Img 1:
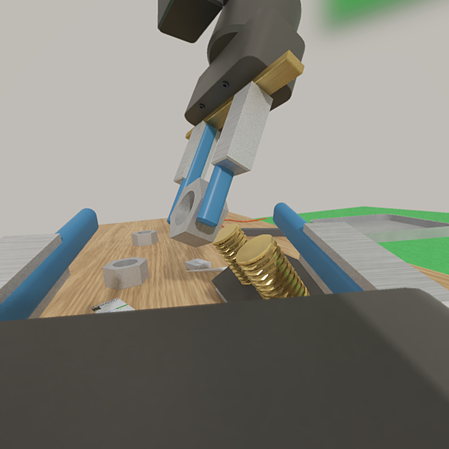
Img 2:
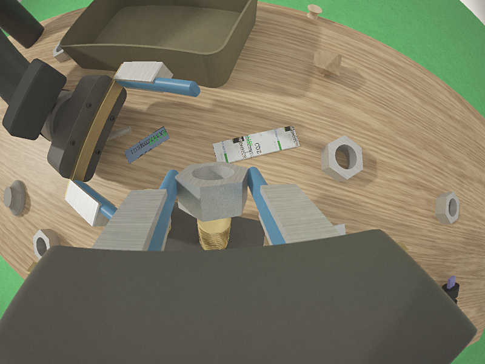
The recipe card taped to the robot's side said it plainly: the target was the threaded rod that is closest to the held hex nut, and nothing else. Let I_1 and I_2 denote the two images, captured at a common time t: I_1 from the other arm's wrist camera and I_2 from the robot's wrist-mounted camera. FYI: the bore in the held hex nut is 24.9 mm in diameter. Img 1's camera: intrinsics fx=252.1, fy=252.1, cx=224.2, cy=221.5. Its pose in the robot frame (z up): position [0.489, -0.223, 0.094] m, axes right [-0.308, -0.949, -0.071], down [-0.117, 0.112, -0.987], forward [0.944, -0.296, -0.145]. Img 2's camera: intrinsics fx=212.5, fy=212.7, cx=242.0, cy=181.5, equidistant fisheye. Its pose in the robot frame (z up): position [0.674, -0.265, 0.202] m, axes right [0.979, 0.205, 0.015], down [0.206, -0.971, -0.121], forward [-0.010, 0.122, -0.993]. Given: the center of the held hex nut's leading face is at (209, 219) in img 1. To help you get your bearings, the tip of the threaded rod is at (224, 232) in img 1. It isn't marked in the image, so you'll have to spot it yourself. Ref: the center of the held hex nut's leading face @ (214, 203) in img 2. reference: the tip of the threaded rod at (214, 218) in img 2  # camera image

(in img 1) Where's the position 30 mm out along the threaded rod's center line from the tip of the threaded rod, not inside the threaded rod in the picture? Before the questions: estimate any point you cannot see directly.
(199, 198)
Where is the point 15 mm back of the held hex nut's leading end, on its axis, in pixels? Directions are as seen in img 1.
(191, 211)
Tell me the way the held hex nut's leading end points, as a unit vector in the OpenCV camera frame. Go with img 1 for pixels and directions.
[0.79, 0.37, 0.48]
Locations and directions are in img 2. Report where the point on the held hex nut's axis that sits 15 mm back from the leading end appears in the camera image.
(213, 180)
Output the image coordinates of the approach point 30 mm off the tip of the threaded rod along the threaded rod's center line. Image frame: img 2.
(214, 192)
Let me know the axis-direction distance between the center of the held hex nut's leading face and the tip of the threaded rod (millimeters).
14.2
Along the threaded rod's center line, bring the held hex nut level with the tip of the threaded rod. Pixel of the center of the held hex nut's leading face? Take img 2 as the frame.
(213, 214)
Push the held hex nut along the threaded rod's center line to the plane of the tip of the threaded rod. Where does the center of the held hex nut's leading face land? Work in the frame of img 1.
(221, 235)
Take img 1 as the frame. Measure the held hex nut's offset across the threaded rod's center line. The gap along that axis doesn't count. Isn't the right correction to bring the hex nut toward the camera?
No
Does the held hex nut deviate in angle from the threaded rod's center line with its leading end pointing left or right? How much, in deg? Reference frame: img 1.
26° right
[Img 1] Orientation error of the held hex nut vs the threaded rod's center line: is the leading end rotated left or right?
Right
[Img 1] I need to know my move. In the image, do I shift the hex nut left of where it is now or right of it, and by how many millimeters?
Right of it, 2.6 mm
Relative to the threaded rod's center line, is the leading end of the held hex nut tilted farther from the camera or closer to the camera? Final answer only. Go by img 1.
Farther
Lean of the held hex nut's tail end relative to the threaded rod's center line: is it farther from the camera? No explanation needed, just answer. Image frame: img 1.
No
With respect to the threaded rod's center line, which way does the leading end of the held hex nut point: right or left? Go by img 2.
Right
